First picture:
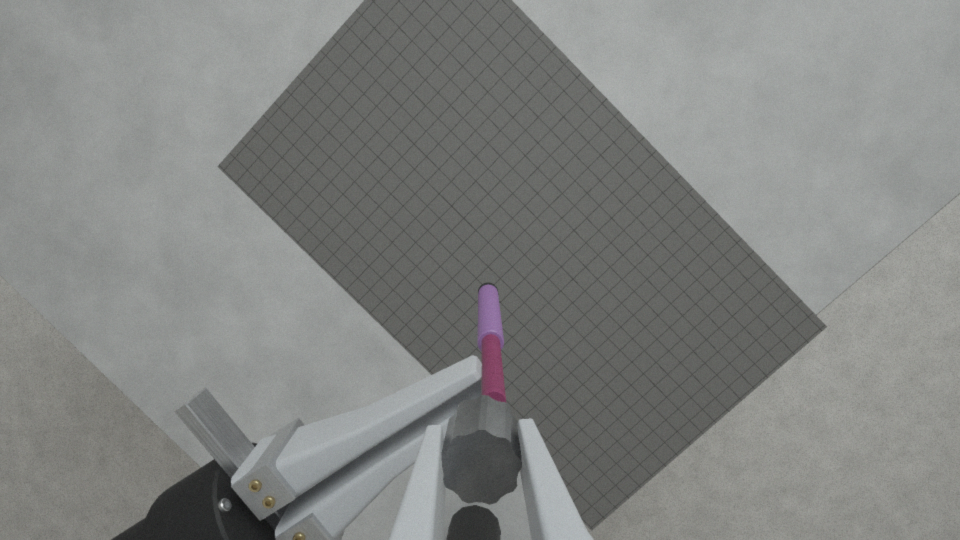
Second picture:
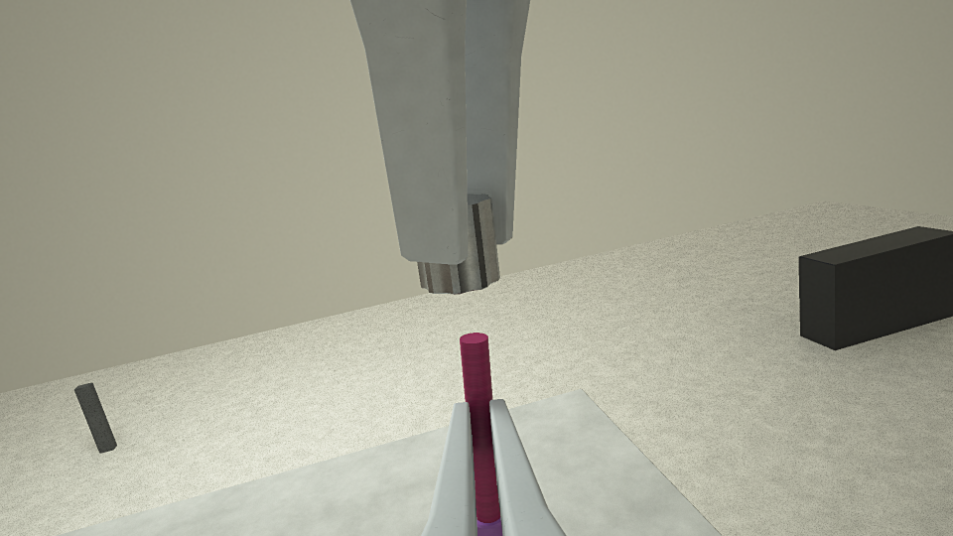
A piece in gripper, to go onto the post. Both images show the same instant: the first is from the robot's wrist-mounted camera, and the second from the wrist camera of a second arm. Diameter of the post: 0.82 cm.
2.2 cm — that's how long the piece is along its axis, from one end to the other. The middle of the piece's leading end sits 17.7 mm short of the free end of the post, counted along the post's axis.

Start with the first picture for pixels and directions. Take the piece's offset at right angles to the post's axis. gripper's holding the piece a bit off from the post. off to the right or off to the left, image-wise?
to the left
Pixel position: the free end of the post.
(494, 403)
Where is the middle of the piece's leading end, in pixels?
(483, 428)
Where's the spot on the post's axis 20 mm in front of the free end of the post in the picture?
(495, 433)
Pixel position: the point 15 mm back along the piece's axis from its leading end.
(481, 454)
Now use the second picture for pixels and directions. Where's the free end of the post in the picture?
(473, 338)
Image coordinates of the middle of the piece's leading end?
(460, 281)
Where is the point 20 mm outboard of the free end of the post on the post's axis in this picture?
(468, 270)
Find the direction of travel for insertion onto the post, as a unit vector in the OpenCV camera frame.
[0.08, 0.97, 0.25]
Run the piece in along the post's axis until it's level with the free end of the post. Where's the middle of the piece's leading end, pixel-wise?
(466, 342)
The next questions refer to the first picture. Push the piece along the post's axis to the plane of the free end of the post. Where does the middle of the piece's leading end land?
(483, 402)
